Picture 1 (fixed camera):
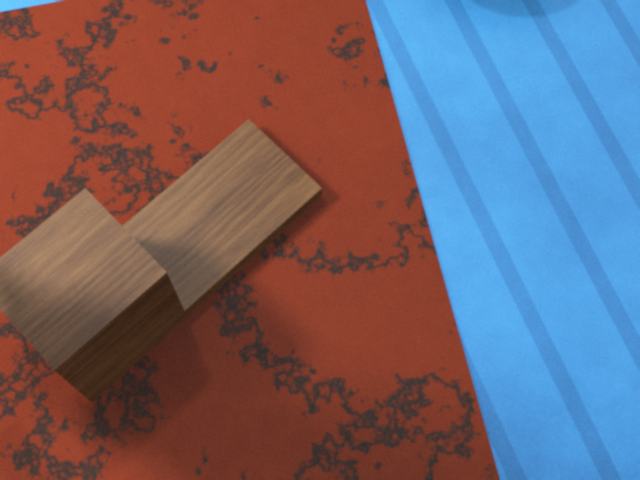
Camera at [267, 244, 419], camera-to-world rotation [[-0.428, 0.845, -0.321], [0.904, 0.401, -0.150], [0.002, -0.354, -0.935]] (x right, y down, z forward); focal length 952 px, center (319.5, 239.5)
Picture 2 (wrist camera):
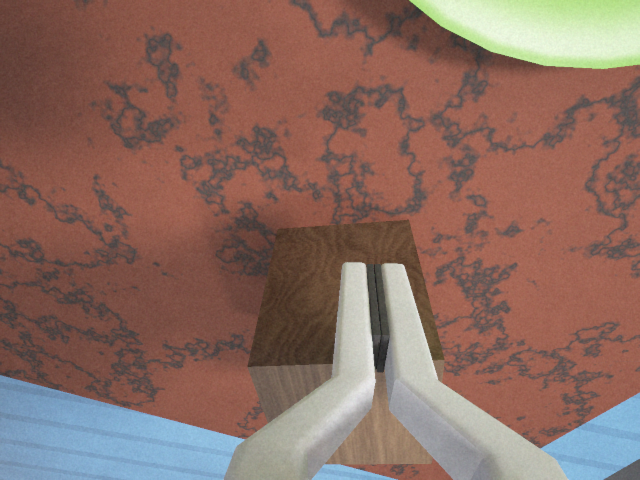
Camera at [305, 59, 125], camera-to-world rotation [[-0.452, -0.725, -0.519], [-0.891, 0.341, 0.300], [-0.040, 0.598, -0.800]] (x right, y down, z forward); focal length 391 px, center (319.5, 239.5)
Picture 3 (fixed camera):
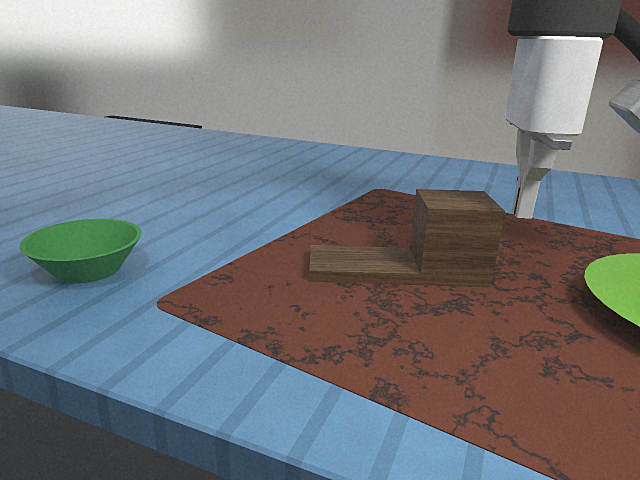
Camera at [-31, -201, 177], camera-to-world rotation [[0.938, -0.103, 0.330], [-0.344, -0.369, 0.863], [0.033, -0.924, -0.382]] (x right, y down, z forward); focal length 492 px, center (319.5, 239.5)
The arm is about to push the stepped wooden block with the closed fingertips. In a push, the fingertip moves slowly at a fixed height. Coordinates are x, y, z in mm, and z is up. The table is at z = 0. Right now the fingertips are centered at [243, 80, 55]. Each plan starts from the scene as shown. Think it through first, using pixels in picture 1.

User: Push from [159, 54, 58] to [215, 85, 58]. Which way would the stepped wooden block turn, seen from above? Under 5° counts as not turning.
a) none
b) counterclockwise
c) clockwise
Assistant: Center of mass: [115, 282]
Path: [19, 147] to [11, 291]
Looking along the push, its line passes 35 mm right of the center of mass.
Pushing on the right turns it counterclockwise.
Answer: b

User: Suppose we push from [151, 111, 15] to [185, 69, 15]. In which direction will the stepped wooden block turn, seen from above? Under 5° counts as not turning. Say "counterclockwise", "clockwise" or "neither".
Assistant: Center of mass: [115, 282]
Path: [161, 222] to [44, 247]
Looking along the push, its line passes 28 mm right of the center of mass.
Pushing on the right turns it counterclockwise.
Answer: counterclockwise
